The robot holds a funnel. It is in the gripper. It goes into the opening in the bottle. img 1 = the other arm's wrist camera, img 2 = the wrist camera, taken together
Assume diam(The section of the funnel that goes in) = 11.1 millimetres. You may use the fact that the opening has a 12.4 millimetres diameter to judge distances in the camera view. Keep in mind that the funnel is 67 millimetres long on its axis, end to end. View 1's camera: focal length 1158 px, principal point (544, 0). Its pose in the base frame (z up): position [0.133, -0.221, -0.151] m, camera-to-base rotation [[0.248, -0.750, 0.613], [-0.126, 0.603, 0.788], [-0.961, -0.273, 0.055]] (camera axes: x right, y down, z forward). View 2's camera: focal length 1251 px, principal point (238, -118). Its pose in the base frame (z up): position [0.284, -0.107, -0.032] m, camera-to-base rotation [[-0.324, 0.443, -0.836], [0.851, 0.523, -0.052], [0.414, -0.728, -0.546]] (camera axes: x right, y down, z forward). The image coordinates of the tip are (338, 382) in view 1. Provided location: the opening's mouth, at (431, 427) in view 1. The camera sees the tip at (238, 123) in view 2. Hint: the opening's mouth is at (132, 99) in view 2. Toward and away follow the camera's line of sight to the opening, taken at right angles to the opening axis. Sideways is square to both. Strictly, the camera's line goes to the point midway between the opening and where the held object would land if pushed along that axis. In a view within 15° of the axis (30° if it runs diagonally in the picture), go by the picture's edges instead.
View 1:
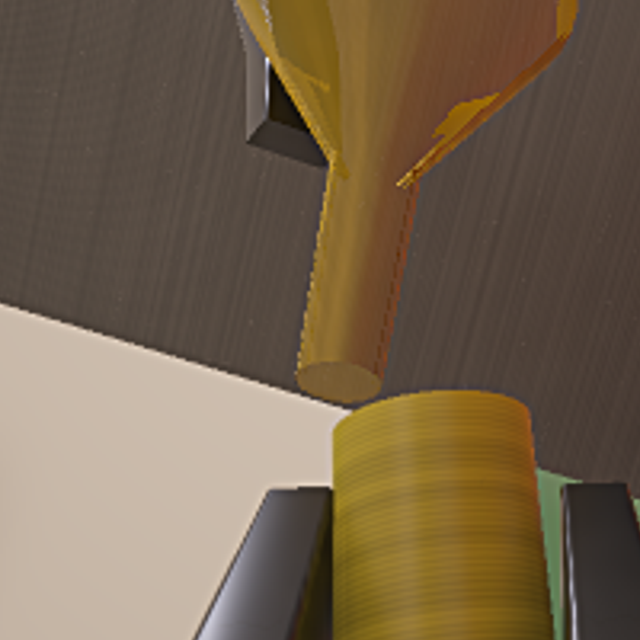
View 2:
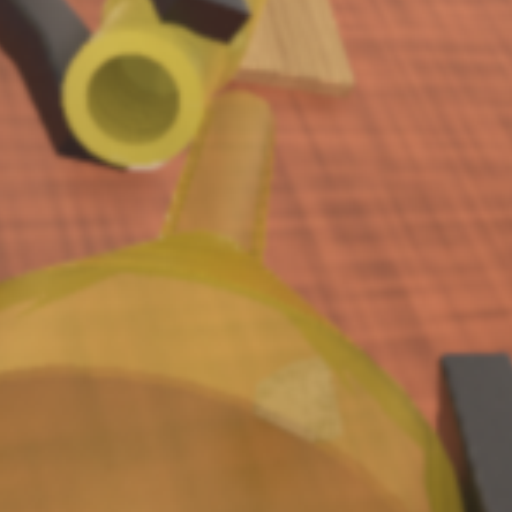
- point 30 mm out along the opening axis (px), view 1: (414, 149)
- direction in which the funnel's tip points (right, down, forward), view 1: [-0.04, 0.70, -0.71]
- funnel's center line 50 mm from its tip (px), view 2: (166, 447)
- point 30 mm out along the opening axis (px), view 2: (75, 195)
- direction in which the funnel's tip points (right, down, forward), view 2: [0.12, -0.36, 0.93]
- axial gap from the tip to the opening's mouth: 9.6 mm
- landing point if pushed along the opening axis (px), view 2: (247, 96)
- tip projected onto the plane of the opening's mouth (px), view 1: (340, 477)
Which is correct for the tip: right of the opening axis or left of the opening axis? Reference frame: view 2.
right
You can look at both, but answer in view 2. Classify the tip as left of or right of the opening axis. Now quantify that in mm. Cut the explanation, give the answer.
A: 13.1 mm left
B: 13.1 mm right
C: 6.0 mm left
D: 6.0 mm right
B
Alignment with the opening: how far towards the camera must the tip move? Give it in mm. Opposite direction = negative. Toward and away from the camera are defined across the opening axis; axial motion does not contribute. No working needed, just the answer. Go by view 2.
-7.1
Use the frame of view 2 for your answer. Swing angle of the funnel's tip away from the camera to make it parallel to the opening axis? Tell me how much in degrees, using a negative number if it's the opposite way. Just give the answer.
10
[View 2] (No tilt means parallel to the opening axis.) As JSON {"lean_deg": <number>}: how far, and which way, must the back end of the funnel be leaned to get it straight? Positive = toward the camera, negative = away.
{"lean_deg": 10}
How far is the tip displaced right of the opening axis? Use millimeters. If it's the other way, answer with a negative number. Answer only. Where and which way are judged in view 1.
-8.8
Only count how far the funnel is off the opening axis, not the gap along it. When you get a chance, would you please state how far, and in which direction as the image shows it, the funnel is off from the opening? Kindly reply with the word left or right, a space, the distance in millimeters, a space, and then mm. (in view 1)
left 8.8 mm
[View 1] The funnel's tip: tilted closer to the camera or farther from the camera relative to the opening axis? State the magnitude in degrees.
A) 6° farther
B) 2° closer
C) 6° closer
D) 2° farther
C
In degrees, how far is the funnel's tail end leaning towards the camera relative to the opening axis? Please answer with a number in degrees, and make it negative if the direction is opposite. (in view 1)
-6
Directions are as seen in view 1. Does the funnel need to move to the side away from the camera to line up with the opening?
No
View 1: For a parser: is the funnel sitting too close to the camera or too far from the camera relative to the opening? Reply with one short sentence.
It is too far from the camera.
